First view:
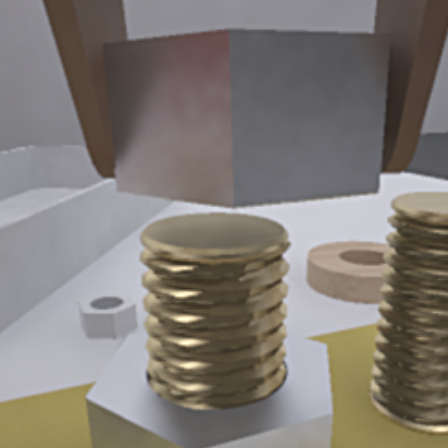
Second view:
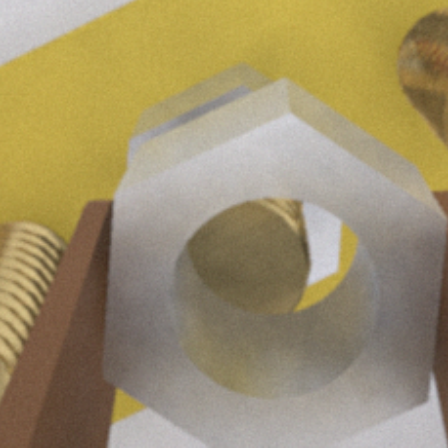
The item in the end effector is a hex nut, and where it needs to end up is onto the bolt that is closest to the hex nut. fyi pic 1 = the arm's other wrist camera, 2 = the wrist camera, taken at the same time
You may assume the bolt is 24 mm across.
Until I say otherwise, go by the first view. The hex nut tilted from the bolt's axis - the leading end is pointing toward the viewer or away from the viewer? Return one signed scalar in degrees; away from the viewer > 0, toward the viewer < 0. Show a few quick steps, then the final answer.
If it were straight, the hex nut would be seen about 80° from end-on
It's seen about 81° from end-on
Its back end leans 81 - 80 = 1° away from the viewer, so its leading end points toward the viewer
So: -1
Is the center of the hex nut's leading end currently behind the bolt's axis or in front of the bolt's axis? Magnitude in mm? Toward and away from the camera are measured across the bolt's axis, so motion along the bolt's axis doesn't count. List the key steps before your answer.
The first view: leading end at (252, 182), bolt at (214, 228)
The second view: leading end at (272, 231), bolt at (232, 269)
Let g be the gap along the axis, d the offset away from the first view's camera, and s the offset to the right in the first view
s ≈ 6.0 mm
In the first view it looks 7.5 mm out along the axis: 0.97 g + 0.26 d - 0.01 s = 7.5
In the second view it looks -5.1 mm out along the axis: 0.43 g - 0.9 d - 0.08 s = -5.1
Solving: g = 5.7 mm, d = 7.9 mm
So: 7.9 mm behind
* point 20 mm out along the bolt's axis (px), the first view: (212, 89)
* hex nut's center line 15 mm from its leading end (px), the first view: (250, 84)
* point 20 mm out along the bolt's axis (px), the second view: (230, 341)
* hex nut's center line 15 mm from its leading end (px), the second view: (273, 278)
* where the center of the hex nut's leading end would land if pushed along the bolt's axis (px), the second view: (270, 215)
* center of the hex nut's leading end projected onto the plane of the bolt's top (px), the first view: (251, 216)
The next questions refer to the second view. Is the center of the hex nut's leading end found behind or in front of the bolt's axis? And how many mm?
8.1 mm in front
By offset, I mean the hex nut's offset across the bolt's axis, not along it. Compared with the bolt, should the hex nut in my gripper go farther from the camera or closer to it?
It should go farther from the camera.
